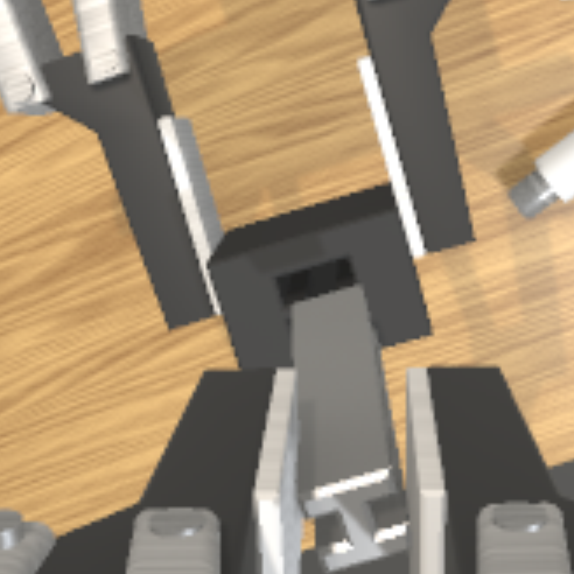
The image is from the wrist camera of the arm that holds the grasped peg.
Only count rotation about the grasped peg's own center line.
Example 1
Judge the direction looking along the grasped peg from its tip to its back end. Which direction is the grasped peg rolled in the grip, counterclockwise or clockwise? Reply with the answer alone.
clockwise

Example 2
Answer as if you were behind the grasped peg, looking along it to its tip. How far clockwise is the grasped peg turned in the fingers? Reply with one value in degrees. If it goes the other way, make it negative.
-15.5

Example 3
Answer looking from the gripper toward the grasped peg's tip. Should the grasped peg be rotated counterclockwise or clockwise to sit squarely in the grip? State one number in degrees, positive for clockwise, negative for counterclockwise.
15.5

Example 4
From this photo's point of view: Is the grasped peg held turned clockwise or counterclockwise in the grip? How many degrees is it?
15.5° counterclockwise
